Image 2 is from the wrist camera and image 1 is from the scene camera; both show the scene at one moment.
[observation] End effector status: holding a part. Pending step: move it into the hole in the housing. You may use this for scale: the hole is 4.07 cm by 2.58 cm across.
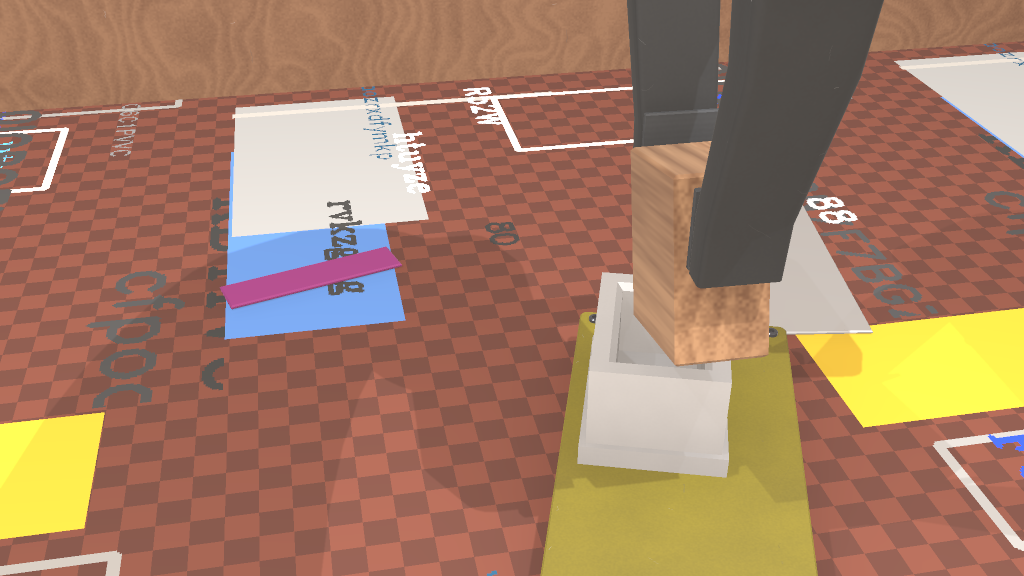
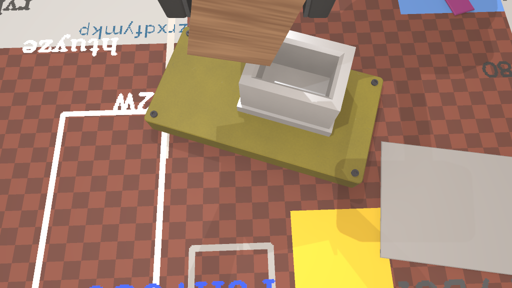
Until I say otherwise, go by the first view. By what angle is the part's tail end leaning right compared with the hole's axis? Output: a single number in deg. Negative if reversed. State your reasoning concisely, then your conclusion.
Leading end at (697,336)
30 mm back along its center line: (697,228)
If it were straight, that would be at (708,239)
The difference has a component of 11.8 px left
At about 3.94 px/mm, that's 11.8 / 3.94 = 3.0 mm
Its tail end leans asin(3.0 / 30) = 6° that way, so its leading end points right
So: -6

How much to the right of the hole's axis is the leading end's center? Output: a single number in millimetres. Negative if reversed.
+10.3

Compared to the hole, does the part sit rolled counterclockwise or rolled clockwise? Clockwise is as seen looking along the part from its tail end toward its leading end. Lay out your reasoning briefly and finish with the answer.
Across its leading end, its midline runs from (656,341) to (738,332)
Matched to the hole, that would run from (654,336) to (740,336)
So it's rolled about 17° counterclockwise
So: counterclockwise

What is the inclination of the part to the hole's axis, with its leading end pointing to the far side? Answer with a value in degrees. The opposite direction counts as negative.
-13

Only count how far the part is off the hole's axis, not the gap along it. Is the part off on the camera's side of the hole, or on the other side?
the camera's side

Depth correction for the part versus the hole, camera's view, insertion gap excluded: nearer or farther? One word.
farther
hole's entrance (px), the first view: (662,323)
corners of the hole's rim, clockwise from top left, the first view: (623,285), (704,291), (705,365), (616,358)
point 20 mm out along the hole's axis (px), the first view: (667,267)
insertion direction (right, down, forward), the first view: [0.00, 0.85, 0.53]
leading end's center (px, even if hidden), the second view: (230,39)
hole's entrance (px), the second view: (298,64)
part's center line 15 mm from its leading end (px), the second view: (236,19)
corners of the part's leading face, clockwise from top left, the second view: (192,13), (266,26), (267,65), (189,54)
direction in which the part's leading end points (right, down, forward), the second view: [-0.25, 0.31, 0.92]
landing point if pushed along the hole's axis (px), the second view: (232,61)
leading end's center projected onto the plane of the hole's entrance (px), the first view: (690,394)

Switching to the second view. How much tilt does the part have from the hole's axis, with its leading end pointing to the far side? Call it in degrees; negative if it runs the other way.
-2
